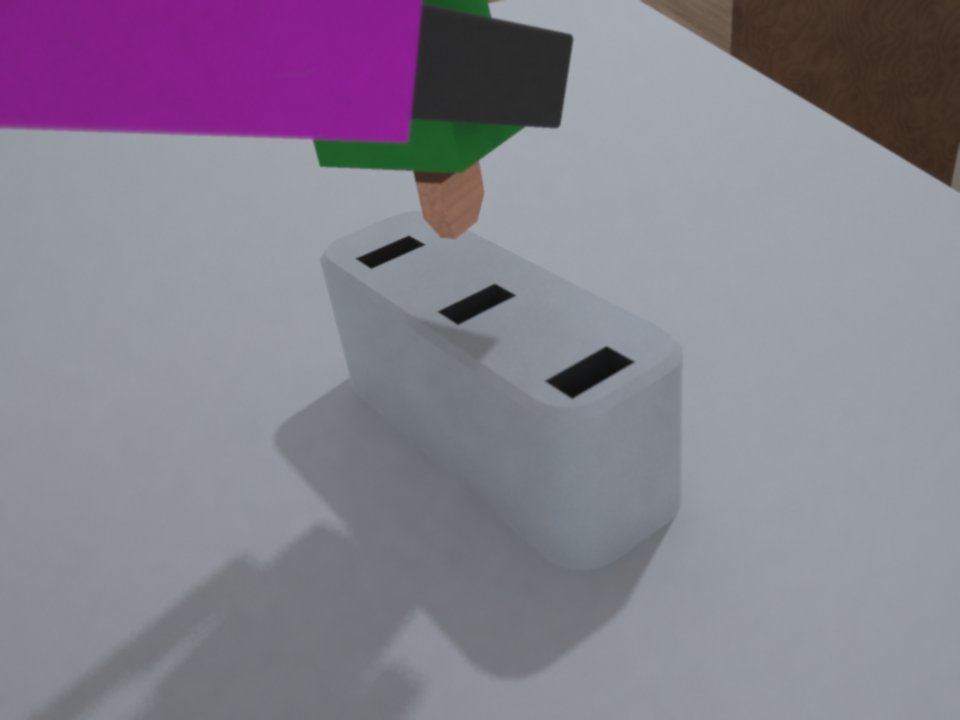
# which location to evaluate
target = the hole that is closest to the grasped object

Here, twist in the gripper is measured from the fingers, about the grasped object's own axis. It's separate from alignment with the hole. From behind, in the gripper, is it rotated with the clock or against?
against
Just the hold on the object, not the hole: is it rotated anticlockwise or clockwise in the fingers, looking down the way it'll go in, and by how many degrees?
Anticlockwise, 10.3°
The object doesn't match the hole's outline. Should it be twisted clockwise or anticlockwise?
clockwise
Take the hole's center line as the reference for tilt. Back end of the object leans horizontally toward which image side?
Left
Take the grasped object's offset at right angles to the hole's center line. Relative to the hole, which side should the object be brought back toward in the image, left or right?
Right
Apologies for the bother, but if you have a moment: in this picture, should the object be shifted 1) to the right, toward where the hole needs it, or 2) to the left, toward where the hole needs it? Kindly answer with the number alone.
1
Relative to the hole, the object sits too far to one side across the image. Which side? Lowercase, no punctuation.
left
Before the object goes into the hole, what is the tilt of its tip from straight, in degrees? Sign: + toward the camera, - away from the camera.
+3.4°
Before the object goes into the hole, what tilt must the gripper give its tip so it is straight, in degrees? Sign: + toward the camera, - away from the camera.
-3.4°
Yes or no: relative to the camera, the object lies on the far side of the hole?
No
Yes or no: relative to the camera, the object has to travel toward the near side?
No
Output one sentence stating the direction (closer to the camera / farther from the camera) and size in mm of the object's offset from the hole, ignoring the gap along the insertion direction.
The object is 1.0 mm closer to the camera.
